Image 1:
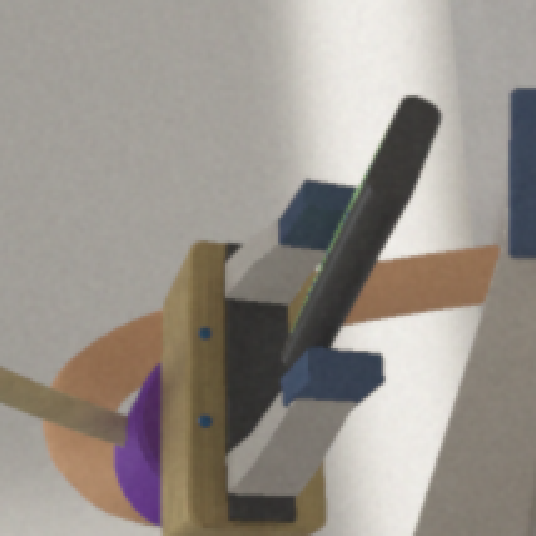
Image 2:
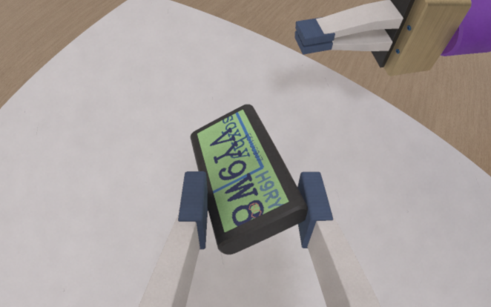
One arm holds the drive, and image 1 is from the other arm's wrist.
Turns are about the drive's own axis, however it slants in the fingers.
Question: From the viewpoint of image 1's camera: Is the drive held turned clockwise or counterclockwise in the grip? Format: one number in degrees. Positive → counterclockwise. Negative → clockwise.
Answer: -24.5
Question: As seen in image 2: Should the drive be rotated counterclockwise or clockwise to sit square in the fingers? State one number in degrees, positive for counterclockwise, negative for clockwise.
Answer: -24.5
